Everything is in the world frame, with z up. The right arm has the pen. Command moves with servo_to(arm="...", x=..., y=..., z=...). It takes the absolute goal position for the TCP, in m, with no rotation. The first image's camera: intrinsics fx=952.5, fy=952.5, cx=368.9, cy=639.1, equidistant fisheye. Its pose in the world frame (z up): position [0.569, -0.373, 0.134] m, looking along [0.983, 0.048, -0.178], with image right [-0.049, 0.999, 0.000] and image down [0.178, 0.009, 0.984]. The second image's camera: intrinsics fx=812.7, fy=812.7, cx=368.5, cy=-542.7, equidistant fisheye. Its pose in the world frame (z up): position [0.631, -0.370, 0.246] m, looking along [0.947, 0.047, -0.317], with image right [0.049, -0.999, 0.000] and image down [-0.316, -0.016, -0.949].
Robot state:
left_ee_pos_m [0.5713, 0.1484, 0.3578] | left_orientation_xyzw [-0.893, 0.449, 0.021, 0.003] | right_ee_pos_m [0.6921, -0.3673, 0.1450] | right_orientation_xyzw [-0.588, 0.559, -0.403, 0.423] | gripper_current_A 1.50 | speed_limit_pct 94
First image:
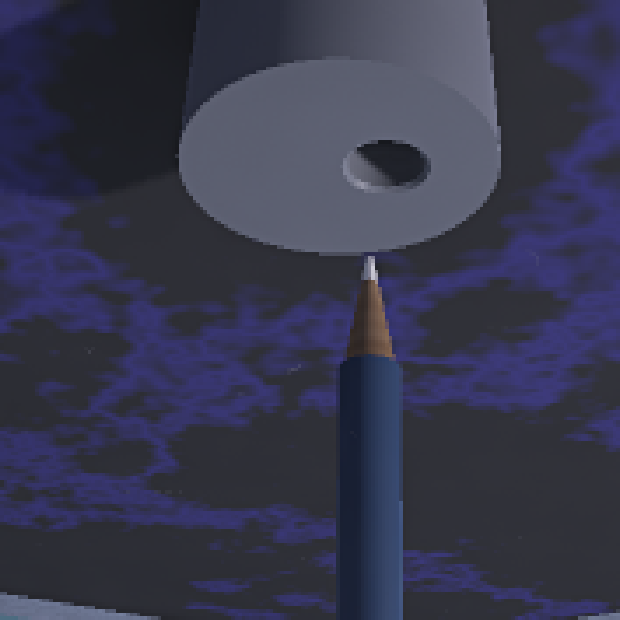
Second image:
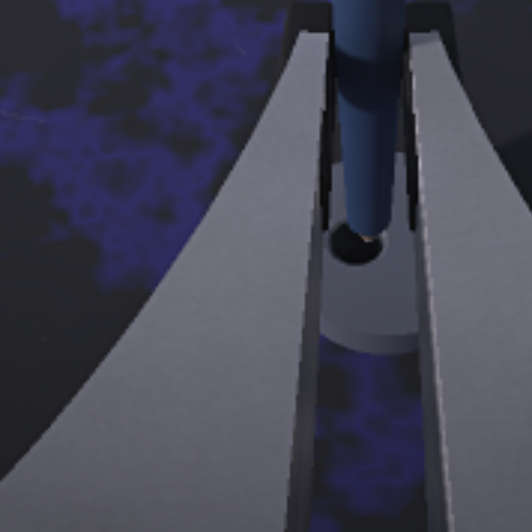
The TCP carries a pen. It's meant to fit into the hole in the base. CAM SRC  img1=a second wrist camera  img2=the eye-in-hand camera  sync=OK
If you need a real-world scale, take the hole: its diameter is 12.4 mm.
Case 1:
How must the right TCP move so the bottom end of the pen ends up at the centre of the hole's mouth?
servo_to(arm="right", x=0.6983, y=-0.3643, z=0.1231)

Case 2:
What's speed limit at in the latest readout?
94%
